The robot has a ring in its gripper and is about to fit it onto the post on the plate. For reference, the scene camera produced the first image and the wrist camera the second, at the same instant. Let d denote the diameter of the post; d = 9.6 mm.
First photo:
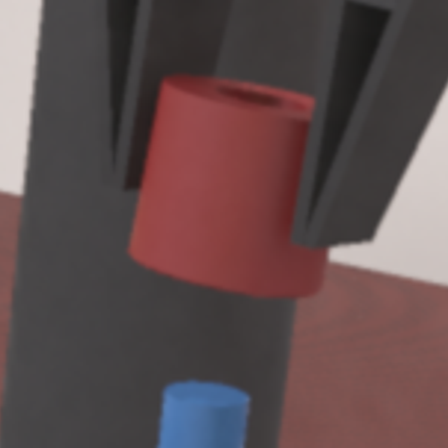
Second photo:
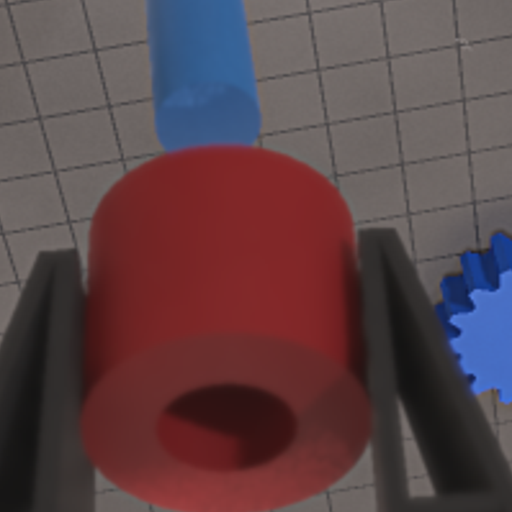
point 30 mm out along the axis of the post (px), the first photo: (234, 139)

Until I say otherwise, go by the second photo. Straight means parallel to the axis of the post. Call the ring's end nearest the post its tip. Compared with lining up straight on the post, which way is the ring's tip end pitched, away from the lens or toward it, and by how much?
Toward the lens, 4°
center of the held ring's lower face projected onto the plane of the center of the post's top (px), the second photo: (209, 133)
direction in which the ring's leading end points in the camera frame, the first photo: [-0.19, 0.96, 0.18]
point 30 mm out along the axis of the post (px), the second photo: (236, 359)

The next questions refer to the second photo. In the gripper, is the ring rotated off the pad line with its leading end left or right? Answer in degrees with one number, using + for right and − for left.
0
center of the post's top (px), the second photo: (208, 123)
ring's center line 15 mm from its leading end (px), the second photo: (225, 375)
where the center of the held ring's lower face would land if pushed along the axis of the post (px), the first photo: (211, 392)
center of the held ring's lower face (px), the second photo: (222, 238)
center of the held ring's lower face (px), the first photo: (225, 271)

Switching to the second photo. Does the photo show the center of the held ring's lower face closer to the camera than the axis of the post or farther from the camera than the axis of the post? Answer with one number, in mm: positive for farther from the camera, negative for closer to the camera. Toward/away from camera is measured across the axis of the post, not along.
1.1

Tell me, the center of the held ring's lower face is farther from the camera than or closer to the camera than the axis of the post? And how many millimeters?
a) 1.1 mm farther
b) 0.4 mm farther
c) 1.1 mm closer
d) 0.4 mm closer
a
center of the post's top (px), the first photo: (206, 394)

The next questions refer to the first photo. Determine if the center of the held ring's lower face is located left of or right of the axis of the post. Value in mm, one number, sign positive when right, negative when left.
0.5

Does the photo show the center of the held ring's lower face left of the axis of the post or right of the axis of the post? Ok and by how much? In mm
0.5 mm right

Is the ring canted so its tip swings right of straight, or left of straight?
Left

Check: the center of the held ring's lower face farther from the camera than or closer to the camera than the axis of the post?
farther

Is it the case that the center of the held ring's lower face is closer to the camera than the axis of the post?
no
